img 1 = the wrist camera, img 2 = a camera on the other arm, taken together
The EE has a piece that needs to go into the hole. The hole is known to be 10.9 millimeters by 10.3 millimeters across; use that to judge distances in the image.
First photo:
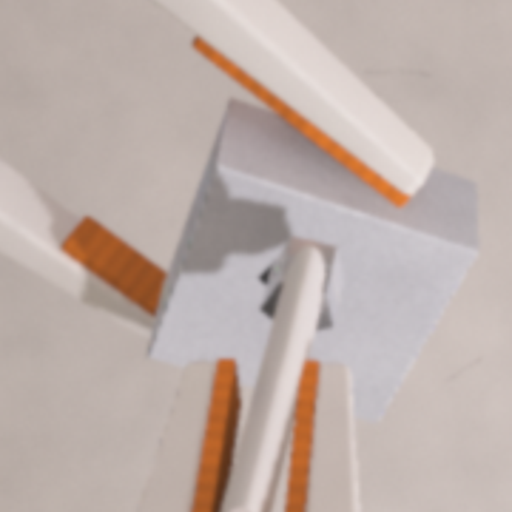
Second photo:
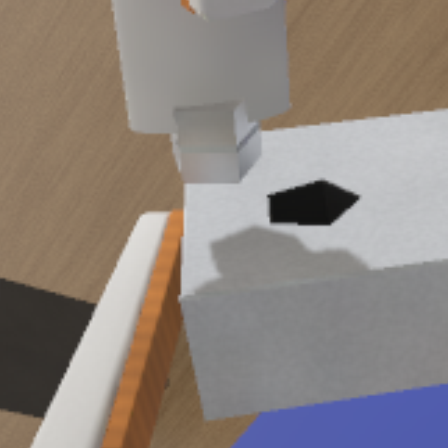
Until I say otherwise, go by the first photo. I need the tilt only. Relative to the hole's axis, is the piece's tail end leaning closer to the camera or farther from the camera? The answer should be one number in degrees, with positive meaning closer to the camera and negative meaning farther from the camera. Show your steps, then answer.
If it were straight, the piece would be seen about 41° from end-on
It's seen about 44° from end-on
Its tail end leans 44 - 41 = 3° farther from the camera, so its tip points closer to the camera
Answer: -3
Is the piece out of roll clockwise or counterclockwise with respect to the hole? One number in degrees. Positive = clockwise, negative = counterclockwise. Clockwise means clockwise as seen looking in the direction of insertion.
-10
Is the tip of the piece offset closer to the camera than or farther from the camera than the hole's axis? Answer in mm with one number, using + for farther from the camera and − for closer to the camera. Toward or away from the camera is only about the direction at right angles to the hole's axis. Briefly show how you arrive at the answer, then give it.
The first photo: tip at (310, 262), hole at (299, 280)
The second photo: tip at (216, 164), hole at (310, 203)
Let g be the gap along the axis, d the offset away from the first photo's camera, and s the offset to the right in the first photo
s ≈ 1.2 mm
In the first photo it looks -2.5 mm out along the axis: 0.66 g + 0.75 d = -2.5
In the second photo it looks -9.5 mm across the axis (right is positive): 0.97 d - 0.24 s = -9.5
Solving: g = 7.0 mm, d = -9.5 mm
Answer: -9.5
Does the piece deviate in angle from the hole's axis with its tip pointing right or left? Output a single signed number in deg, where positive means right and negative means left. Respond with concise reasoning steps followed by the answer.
Tip at (310, 262)
30 mm back along its center line: (265, 437)
If it were straight, that would be at (291, 432)
The difference has a component of 25.7 px left
At about 8.68 px/mm, that's 25.7 / 8.68 = 3.0 mm
Its tail end leans asin(3.0 / 30) = 6° that way, so its tip points right
Answer: +6
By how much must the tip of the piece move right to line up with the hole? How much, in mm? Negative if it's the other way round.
-1.2
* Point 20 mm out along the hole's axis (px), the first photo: (287, 382)
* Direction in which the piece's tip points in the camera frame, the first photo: [0.14, -0.75, 0.65]
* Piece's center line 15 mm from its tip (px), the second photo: (204, 39)
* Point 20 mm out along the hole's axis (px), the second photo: (288, 39)
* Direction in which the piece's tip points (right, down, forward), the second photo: [-0.05, 0.82, 0.56]
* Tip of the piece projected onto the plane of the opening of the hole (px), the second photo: (226, 219)
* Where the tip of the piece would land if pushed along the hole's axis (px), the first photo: (314, 228)
